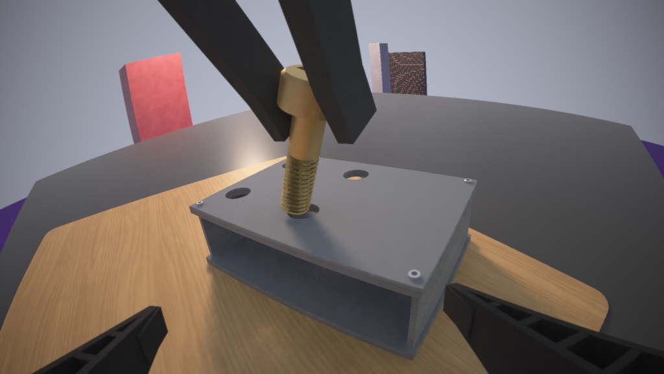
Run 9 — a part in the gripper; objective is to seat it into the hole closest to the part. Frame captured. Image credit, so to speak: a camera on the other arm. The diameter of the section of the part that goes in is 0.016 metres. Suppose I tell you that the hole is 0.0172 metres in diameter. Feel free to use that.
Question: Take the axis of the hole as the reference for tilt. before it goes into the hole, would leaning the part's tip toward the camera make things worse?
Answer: no
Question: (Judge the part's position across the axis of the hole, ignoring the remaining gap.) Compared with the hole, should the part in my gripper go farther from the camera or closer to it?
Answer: It should go closer to the camera.
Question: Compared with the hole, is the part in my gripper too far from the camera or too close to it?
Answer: It's too far from the camera.
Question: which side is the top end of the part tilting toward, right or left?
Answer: right
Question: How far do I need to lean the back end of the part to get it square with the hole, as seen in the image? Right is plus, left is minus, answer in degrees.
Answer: -14°
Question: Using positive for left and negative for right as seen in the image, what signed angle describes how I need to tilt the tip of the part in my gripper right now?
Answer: -14°
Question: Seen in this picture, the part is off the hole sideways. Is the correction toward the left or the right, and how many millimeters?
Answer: Toward the right, 3.9 mm
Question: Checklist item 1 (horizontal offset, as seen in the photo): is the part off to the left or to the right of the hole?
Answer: Left
